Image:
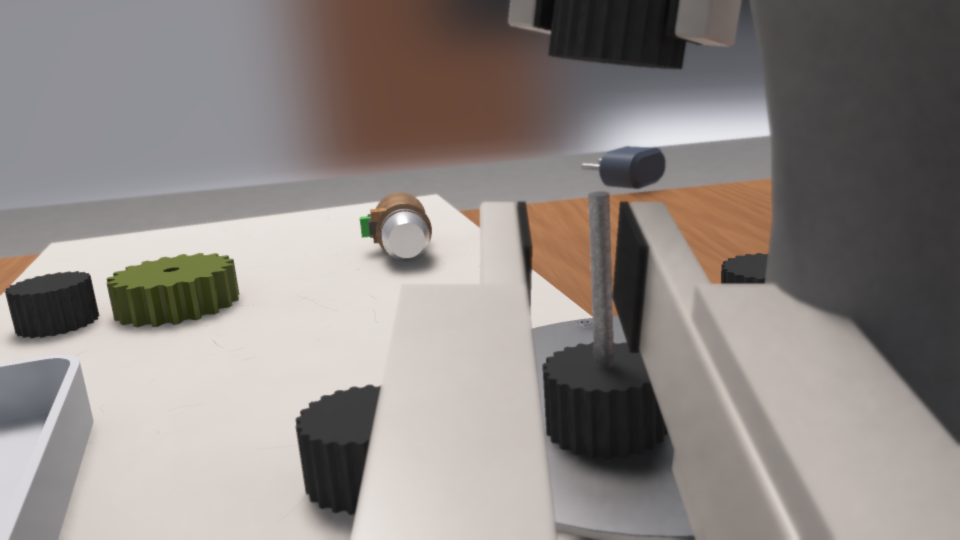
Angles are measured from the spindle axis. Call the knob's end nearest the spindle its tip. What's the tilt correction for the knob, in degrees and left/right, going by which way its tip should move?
9° right
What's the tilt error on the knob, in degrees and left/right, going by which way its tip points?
9° left
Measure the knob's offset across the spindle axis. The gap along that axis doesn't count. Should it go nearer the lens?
Yes
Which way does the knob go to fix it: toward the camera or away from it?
Toward the camera, 7.3 mm.
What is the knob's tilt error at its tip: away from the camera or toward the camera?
The tip is off by 5° toward the camera.
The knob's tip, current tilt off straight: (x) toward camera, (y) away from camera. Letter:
x
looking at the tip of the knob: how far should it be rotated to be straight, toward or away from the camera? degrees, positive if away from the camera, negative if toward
+5°
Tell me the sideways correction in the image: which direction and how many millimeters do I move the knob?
Left, 4.5 mm
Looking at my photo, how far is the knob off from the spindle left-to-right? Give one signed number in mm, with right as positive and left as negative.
+4.5 mm
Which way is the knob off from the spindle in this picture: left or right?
right
